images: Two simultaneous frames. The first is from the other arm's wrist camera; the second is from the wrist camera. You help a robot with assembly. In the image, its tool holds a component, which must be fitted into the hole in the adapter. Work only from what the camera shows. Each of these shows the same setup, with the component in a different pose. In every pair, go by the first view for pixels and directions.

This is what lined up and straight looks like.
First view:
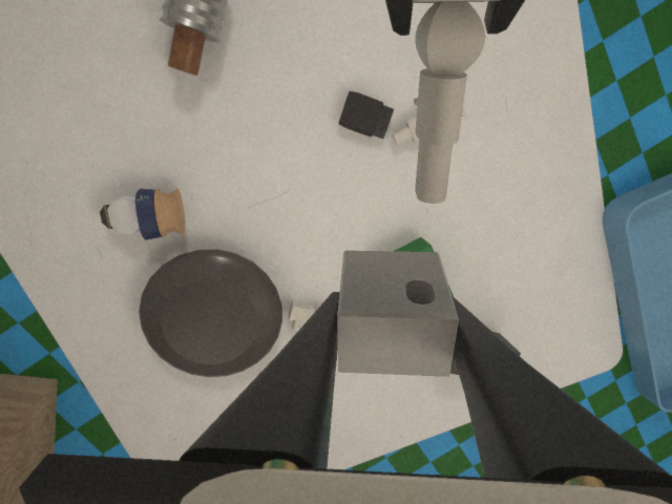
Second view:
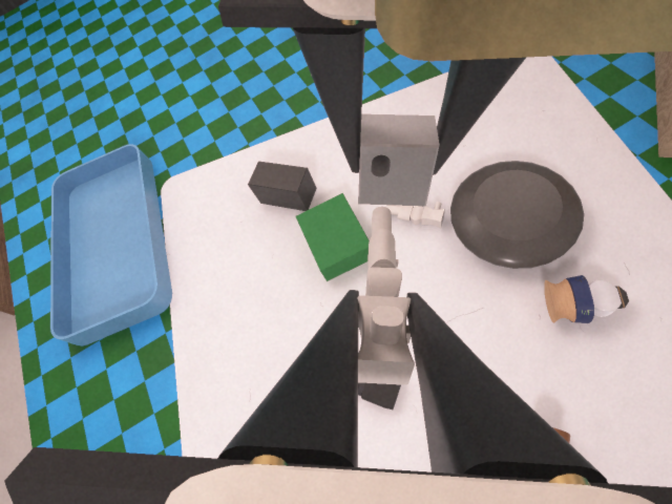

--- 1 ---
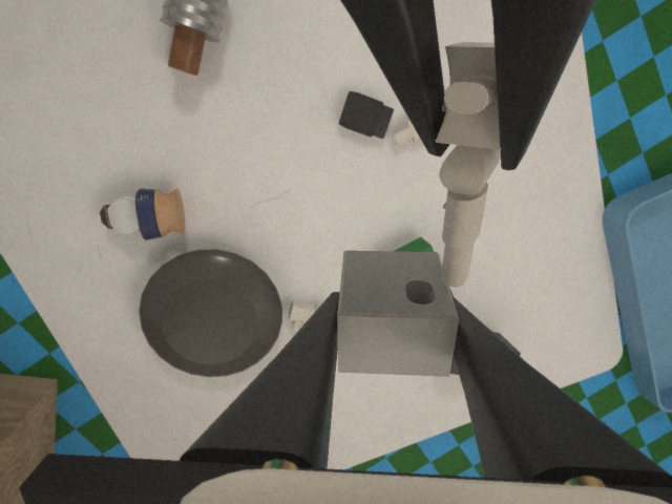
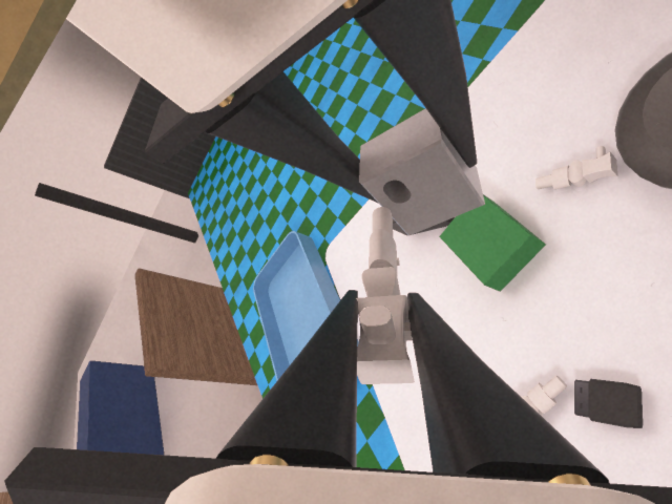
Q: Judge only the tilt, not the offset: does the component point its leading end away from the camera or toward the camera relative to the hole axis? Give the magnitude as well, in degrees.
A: 0°
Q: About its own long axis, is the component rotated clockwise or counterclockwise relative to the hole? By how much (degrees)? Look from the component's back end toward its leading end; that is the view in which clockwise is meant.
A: Clockwise, 25°
